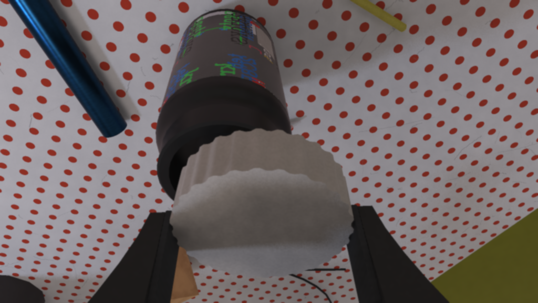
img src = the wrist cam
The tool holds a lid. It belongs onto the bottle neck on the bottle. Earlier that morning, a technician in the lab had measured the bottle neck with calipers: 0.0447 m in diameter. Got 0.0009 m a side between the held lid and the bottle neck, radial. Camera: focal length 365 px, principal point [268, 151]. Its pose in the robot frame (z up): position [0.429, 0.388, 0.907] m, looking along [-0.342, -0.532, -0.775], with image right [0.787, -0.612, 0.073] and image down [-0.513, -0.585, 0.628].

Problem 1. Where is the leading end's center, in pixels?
[262, 192]

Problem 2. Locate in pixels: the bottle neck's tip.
[223, 176]

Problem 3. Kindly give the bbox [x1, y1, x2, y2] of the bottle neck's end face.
[159, 124, 286, 217]

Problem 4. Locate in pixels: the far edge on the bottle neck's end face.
[226, 218]

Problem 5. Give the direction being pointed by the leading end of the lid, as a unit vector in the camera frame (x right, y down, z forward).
[0.01, -0.68, 0.74]

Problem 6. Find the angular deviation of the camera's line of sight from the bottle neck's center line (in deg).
43°

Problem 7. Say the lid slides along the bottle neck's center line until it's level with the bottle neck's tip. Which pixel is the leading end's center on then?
[260, 164]

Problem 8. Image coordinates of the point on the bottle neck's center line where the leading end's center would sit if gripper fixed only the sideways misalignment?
[222, 205]

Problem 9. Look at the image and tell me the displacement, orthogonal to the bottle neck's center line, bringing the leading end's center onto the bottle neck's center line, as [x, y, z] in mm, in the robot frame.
[-12.8, 4.0, 0.0]

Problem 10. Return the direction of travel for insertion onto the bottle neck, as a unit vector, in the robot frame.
[0.00, 0.00, -1.00]

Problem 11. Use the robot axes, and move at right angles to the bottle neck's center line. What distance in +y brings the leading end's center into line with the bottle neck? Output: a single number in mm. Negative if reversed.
4.0

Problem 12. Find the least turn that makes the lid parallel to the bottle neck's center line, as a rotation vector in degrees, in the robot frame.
[0, 6, 0]

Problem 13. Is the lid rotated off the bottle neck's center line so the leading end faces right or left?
right

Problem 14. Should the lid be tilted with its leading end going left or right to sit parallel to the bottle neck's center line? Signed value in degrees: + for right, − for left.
-4

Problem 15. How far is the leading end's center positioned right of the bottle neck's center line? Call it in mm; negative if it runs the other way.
12.5

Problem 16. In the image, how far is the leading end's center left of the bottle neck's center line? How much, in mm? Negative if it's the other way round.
-12.5

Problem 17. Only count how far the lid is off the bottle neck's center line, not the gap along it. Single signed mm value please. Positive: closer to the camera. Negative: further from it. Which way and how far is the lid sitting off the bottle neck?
5.1

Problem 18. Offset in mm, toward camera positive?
5.1 mm

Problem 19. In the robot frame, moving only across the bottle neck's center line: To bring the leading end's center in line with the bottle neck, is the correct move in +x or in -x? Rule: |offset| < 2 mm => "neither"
-x

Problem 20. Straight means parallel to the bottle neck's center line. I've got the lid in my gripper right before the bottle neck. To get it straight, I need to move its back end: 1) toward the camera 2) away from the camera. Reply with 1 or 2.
1

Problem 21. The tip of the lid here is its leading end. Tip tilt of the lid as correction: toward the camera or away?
As correction, the tip should be tilted 4° away from the camera.
